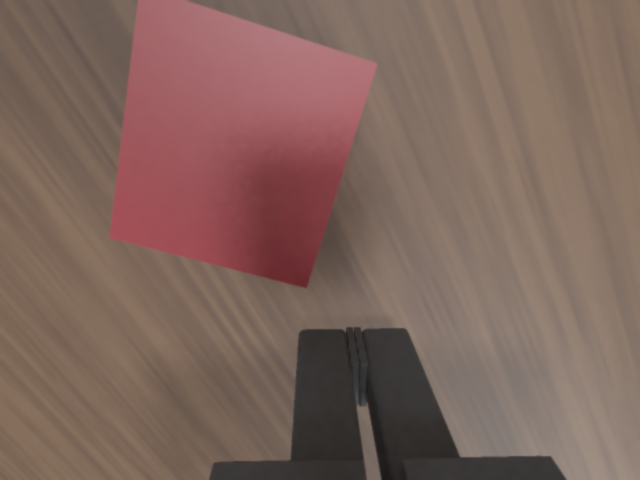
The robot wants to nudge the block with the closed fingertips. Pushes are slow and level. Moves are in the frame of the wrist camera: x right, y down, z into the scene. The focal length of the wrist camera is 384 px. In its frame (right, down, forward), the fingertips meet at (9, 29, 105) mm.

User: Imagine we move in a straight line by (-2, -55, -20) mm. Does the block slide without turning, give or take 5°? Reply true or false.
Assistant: false
